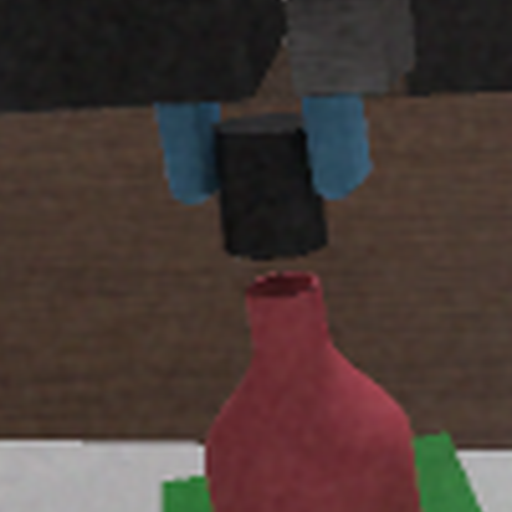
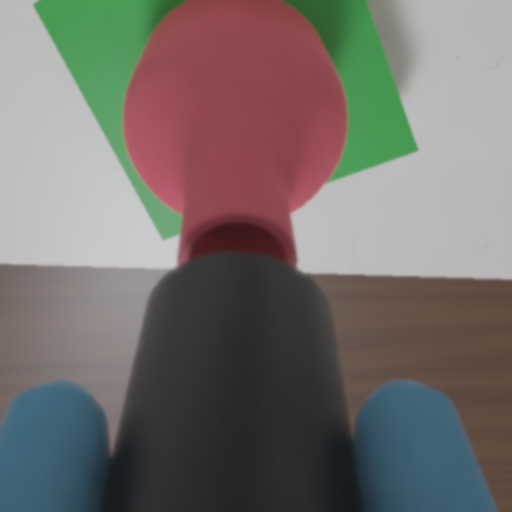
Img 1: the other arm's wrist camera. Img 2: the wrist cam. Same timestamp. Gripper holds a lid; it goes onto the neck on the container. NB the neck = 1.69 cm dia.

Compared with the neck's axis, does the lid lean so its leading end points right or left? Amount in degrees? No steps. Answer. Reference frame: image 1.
Left, 4 deg
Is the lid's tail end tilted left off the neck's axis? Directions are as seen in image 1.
No
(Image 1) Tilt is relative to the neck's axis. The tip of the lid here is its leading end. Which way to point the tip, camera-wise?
Away from the camera.
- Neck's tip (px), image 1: (281, 284)
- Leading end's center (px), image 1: (276, 246)
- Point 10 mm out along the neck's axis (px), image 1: (274, 241)
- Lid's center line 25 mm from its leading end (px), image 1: (265, 131)
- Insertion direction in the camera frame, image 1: [0.10, 0.90, 0.42]
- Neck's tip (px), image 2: (237, 263)
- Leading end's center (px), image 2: (238, 321)
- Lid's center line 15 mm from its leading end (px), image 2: (233, 470)
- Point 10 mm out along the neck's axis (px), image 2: (238, 327)
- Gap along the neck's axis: 8.9 mm
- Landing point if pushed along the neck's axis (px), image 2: (237, 265)
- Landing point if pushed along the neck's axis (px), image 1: (282, 284)
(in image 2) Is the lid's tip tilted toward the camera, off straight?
Yes.
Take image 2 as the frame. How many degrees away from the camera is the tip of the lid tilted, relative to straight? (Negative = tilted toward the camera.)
-4°
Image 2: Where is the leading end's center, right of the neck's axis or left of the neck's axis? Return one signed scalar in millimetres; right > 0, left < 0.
0.0
